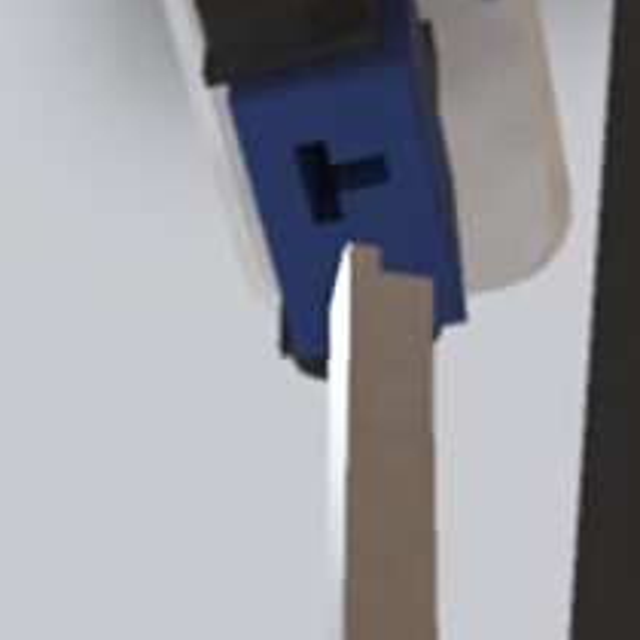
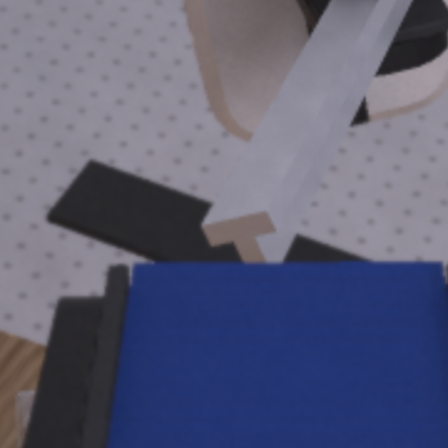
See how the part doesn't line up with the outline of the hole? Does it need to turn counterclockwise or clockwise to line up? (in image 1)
counterclockwise

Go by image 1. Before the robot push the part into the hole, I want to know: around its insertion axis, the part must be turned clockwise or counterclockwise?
Counterclockwise

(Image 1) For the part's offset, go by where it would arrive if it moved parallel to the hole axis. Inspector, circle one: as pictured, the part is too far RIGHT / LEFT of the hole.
Right

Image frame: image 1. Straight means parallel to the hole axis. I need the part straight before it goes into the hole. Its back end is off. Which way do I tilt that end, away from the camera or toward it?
Toward the camera.

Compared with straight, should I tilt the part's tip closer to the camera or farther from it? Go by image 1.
Farther from the camera.

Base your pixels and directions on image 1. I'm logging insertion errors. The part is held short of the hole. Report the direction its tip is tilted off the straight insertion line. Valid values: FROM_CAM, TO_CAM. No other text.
TO_CAM

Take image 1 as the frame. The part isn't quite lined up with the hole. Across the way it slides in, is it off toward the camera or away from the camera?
toward

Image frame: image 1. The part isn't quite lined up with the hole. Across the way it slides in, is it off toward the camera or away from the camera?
toward
